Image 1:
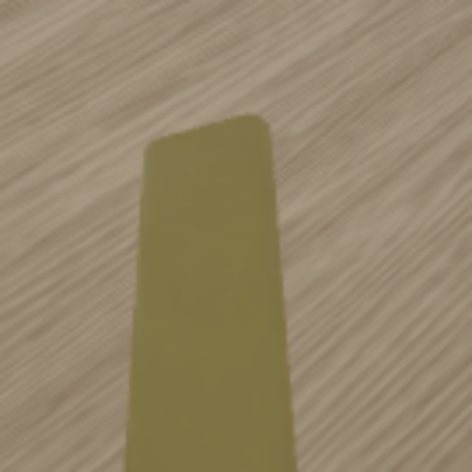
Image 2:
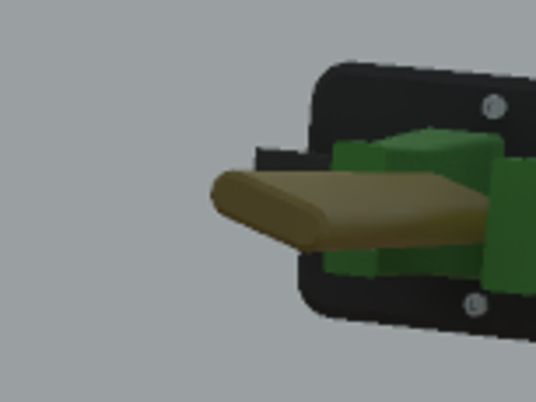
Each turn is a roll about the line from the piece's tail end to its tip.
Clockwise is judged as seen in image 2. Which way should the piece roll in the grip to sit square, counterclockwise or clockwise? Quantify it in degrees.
17° counterclockwise
